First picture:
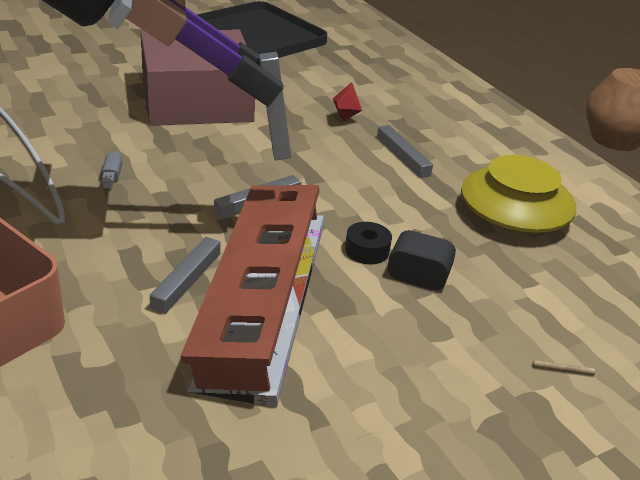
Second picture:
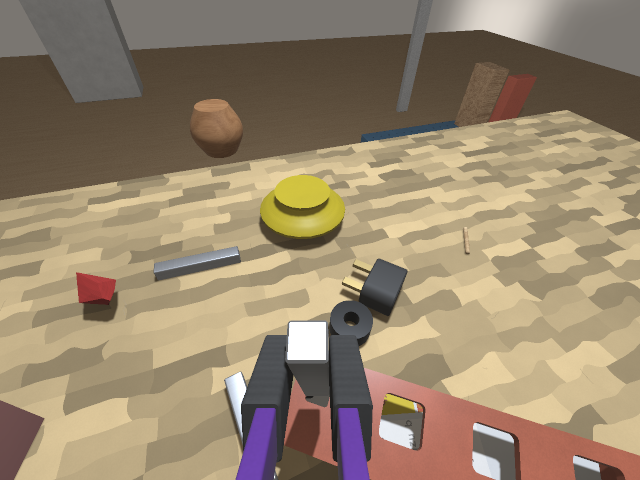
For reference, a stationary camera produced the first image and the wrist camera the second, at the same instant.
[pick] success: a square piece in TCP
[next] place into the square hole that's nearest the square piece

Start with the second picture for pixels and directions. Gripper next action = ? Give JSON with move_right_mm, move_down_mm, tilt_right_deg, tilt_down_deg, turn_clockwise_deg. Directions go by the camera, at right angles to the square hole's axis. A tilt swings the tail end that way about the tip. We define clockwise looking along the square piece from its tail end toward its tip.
{"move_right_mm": -0.2, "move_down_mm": 0.0, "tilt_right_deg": 0, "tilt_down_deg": 0, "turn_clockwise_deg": 17}
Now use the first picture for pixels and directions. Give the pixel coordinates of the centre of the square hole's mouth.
(287, 196)
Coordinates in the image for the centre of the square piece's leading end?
(282, 155)
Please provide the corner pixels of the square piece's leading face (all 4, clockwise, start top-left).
(273, 153), (288, 151), (290, 158), (275, 160)
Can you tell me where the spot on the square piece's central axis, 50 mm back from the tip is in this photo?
(272, 87)
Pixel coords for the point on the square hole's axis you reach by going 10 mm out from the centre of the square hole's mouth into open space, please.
(286, 183)
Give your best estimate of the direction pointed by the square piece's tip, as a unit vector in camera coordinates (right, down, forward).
[0.10, 0.82, 0.56]
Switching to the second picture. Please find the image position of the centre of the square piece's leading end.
(317, 382)
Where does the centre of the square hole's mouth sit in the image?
(318, 391)
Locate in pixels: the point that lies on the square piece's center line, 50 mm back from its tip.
(311, 358)
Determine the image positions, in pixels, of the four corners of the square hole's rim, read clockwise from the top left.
(311, 375), (333, 383), (326, 408), (304, 400)
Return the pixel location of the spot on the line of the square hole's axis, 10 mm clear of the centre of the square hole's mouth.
(318, 389)
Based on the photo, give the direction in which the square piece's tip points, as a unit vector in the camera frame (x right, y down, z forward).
[0.03, 0.56, 0.83]
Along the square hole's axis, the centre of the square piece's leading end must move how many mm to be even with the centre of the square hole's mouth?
32.1 mm
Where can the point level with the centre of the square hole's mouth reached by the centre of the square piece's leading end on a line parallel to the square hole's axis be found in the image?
(319, 391)
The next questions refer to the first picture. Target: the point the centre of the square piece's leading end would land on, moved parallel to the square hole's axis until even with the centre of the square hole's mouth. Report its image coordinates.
(287, 196)
